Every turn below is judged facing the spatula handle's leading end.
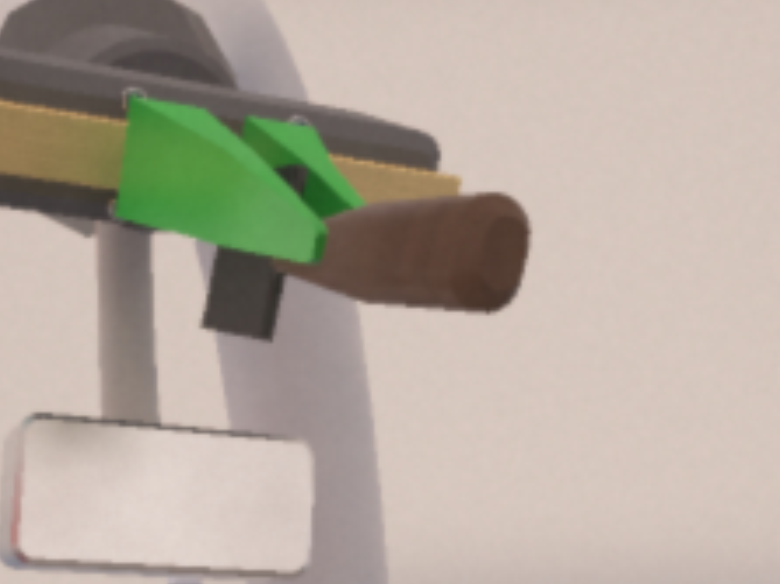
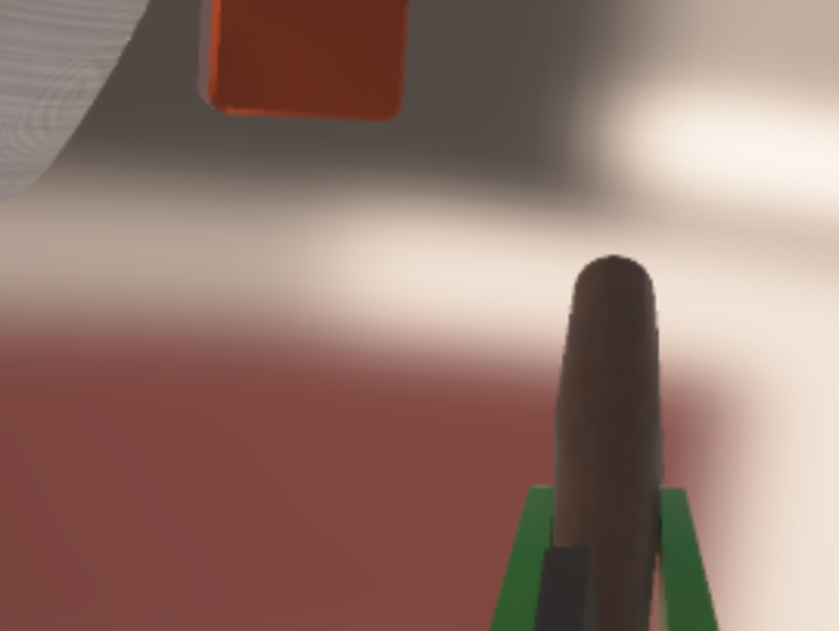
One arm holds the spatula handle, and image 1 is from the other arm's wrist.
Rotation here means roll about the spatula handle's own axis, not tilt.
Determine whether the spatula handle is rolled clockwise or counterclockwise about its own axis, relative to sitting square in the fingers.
clockwise
